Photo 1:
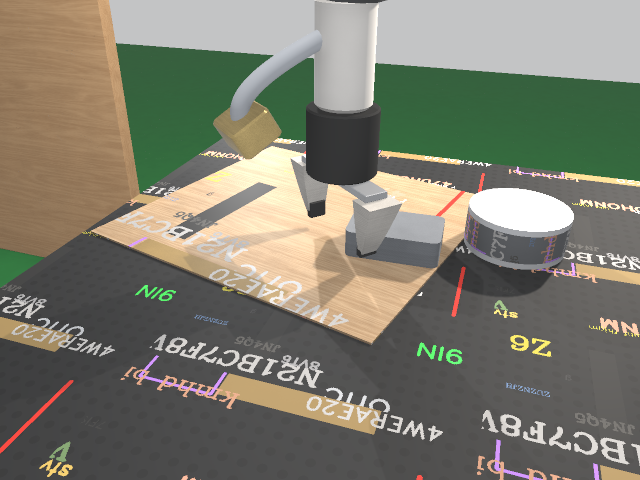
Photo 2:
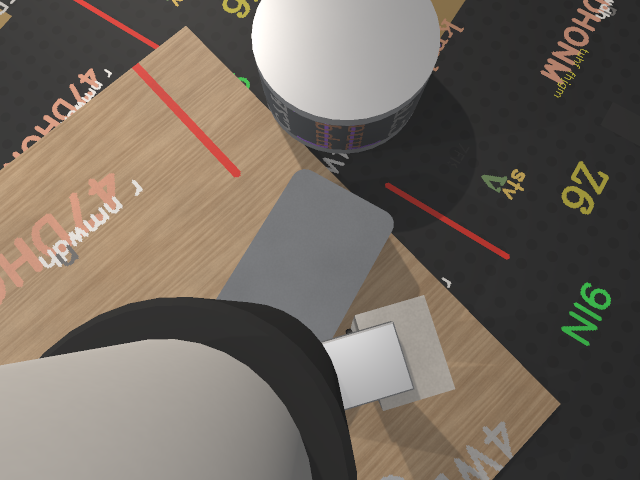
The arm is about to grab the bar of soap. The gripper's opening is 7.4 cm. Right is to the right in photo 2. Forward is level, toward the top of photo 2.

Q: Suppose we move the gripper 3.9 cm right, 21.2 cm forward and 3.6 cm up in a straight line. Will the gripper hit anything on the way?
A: Yes
